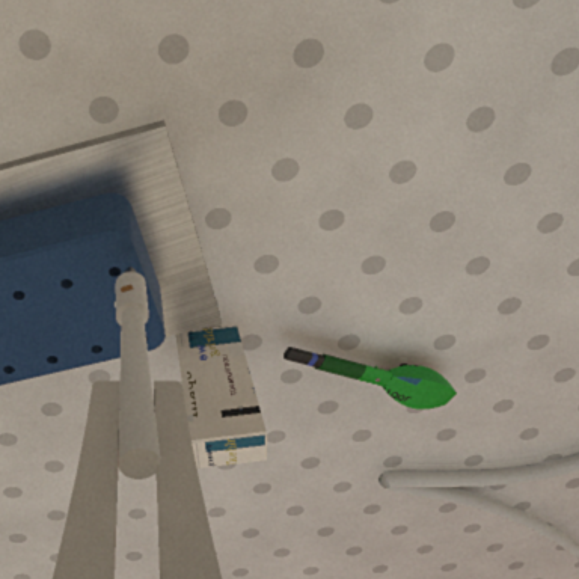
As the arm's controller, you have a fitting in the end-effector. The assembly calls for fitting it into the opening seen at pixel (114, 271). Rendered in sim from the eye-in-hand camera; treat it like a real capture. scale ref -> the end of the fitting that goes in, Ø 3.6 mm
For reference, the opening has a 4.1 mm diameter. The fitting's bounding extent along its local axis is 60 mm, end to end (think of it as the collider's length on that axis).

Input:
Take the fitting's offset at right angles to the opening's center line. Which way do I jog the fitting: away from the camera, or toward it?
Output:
away
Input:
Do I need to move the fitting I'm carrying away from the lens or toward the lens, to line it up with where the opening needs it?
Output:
I need to move it away from the lens.
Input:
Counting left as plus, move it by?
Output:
4.7 mm
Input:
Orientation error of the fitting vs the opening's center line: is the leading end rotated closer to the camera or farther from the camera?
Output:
Farther
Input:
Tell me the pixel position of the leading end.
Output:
[129, 268]
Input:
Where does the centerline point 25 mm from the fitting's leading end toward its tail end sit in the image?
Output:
[132, 328]
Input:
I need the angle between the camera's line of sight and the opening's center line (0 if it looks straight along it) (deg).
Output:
43
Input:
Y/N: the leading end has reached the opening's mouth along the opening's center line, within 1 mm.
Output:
No
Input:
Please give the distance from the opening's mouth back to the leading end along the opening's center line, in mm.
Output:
4.0
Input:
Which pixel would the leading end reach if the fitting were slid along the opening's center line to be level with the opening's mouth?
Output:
[129, 259]
